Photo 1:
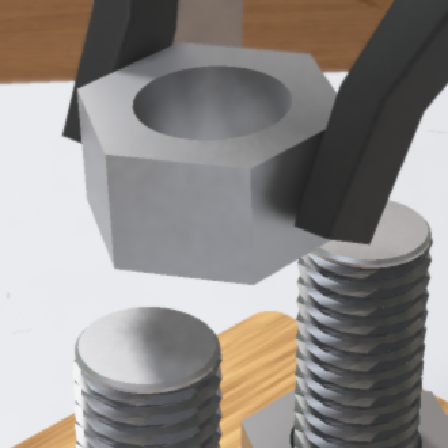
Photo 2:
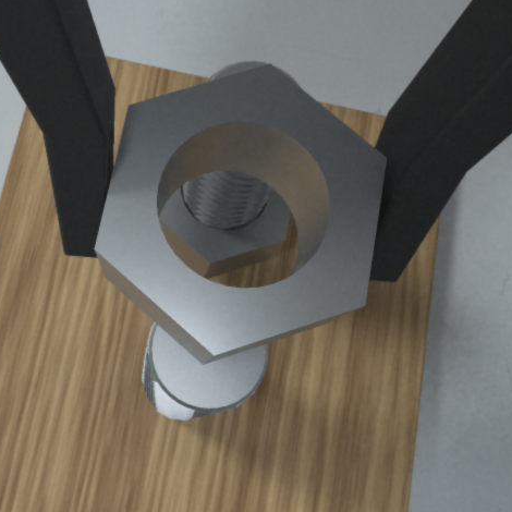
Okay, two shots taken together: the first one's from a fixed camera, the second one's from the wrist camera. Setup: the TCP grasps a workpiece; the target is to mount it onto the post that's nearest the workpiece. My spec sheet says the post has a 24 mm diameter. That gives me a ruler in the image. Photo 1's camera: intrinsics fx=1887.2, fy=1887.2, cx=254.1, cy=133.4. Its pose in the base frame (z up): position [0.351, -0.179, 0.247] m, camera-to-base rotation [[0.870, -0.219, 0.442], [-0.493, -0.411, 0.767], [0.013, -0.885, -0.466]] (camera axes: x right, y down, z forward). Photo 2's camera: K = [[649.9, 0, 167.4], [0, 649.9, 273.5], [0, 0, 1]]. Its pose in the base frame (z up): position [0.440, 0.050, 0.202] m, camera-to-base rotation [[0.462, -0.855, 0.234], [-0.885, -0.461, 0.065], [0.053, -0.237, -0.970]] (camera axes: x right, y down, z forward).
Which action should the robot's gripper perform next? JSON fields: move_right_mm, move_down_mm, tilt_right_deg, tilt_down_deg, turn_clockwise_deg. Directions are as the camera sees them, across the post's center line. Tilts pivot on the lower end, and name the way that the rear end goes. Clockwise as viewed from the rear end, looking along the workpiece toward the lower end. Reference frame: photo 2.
{"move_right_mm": -1.6, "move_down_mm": 17.4, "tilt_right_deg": 2, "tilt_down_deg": -2, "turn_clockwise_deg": 0}
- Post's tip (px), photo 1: [147, 344]
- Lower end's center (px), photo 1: [217, 214]
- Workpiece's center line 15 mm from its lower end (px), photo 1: [213, 132]
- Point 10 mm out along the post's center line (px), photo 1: [146, 290]
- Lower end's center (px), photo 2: [227, 238]
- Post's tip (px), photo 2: [209, 350]
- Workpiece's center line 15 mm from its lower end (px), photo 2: [238, 213]
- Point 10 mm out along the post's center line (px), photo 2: [215, 343]
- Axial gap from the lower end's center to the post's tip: 16 mm
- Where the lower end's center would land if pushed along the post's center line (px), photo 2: [215, 262]
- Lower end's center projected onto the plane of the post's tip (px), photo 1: [217, 297]
